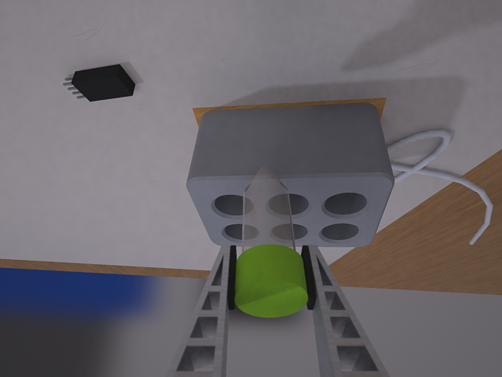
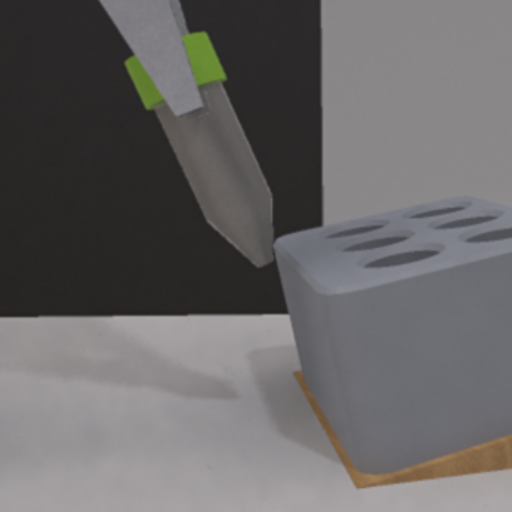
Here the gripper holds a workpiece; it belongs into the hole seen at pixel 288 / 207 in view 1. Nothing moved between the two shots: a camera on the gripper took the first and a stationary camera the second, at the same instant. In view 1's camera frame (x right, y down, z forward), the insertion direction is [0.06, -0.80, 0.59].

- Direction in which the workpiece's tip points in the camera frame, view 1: [0.00, -0.67, 0.74]
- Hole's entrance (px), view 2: (375, 240)
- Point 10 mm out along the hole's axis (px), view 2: (369, 209)

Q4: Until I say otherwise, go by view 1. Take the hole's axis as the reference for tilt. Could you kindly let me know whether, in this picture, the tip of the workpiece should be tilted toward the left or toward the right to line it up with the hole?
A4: The tip should be tilted toward the right.

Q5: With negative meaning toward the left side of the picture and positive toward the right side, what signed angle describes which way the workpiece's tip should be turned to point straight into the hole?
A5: +4.2°
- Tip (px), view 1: (264, 170)
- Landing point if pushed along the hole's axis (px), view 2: (267, 272)
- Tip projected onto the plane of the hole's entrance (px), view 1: (265, 166)
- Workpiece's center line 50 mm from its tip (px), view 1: (269, 258)
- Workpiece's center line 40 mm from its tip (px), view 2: (206, 135)

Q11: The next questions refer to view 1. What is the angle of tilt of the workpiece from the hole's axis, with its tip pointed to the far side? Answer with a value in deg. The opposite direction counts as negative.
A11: 11.4
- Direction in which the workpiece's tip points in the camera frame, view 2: [0.37, 0.91, 0.21]
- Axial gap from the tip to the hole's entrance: 2.6 mm
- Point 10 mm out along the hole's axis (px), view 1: (288, 222)

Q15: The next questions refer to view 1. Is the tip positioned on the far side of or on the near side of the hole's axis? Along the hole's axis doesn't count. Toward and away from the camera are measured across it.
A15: Near side

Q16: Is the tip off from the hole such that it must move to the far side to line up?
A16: Yes
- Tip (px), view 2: (265, 263)

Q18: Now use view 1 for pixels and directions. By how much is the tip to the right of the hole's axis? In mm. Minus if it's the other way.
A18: -12.4

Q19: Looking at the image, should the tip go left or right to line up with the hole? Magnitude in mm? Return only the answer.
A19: Right, 12.4 mm
